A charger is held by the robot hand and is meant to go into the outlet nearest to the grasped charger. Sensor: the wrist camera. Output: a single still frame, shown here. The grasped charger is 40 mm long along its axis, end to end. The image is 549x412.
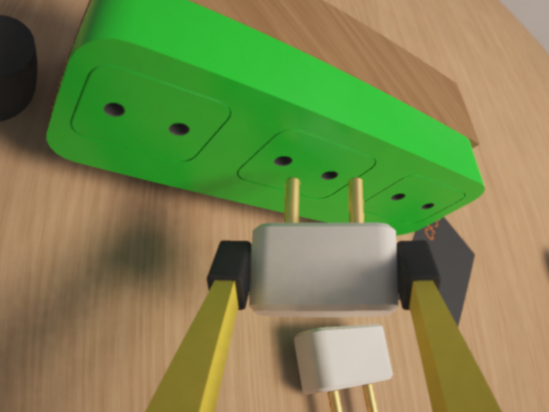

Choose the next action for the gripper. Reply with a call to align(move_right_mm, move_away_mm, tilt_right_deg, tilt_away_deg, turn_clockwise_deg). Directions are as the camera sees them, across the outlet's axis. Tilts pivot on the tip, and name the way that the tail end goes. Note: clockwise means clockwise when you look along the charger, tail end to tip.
align(-4.7, 5.6, 7, -5, 40)
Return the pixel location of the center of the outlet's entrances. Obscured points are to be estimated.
(307, 168)
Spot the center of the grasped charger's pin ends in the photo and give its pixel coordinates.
(323, 179)
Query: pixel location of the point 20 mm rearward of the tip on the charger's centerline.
(323, 243)
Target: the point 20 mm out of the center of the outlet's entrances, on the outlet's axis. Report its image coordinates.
(314, 225)
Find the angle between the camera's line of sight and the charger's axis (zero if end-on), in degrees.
66
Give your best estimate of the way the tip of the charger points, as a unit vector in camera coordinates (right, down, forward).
[0.00, -0.92, 0.39]
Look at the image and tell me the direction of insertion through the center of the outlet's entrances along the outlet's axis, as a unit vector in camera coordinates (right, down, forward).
[-0.13, -0.87, 0.48]
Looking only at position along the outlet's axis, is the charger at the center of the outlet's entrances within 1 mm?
No
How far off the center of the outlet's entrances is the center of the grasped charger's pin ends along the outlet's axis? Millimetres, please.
8 mm
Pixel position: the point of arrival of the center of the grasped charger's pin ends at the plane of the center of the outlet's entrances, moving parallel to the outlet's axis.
(320, 157)
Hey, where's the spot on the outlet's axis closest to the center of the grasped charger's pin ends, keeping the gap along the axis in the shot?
(309, 190)
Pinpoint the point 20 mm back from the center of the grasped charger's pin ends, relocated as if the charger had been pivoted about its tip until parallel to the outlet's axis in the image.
(332, 240)
